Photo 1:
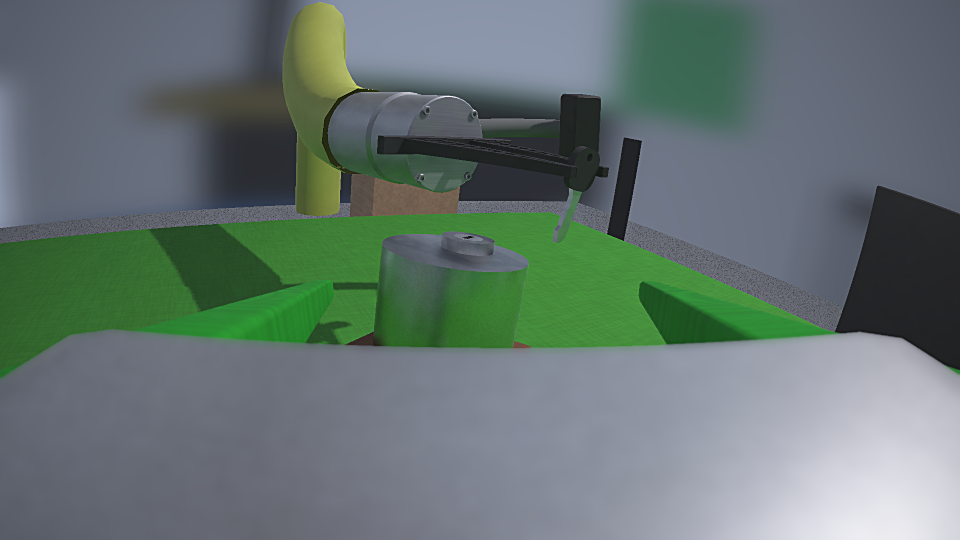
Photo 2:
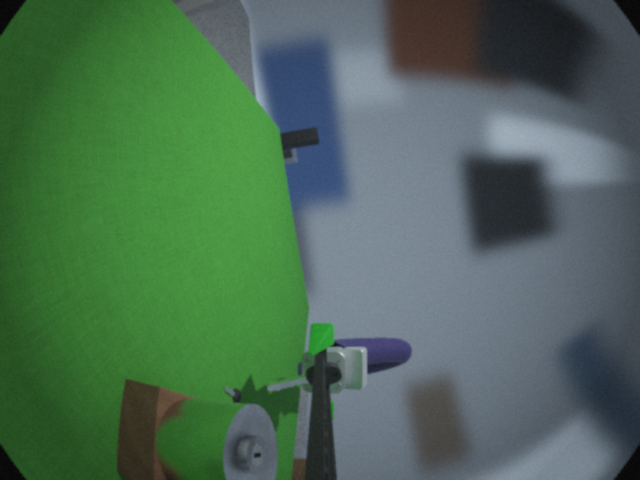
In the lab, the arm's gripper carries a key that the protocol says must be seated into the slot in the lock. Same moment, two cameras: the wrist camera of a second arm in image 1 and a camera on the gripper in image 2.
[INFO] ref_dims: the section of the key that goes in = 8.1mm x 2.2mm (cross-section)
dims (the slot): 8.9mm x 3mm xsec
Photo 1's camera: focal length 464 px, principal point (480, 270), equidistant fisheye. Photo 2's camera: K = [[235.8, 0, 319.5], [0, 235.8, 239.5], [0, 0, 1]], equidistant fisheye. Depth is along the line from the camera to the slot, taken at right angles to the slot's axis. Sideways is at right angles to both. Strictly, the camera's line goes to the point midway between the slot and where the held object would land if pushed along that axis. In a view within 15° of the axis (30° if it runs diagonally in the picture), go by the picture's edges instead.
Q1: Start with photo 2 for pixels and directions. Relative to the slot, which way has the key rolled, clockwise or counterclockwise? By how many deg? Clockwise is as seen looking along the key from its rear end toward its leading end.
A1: Can't tell exactly from this view: somewhere between 47.0 deg clockwise and 16.0 deg clockwise. A closer look or another angle would help.
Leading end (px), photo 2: (267, 388)
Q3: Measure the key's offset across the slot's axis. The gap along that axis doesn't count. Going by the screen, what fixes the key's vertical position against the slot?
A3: Bring it lower
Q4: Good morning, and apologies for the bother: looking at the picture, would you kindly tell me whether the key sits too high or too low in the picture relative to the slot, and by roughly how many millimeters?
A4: Too high, by 42.2 mm
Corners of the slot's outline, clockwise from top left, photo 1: (461, 237), (469, 235), (475, 237), (467, 239)
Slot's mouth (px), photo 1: (468, 237)
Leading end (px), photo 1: (556, 242)
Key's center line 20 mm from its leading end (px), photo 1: (571, 199)
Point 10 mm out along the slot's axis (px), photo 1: (471, 216)
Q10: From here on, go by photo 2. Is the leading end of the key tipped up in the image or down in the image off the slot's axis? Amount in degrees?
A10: 9.7 deg down
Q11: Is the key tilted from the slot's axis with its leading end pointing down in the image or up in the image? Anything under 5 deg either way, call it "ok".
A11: Down
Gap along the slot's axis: 0.72 cm
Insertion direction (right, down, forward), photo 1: [-0.15, 0.96, 0.24]
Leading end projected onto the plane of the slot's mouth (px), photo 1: (553, 257)
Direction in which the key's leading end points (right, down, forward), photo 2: [-0.95, 0.31, -0.02]
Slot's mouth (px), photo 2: (257, 455)
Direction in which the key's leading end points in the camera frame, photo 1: [-0.30, 0.90, 0.31]
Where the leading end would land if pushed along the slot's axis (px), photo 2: (256, 388)
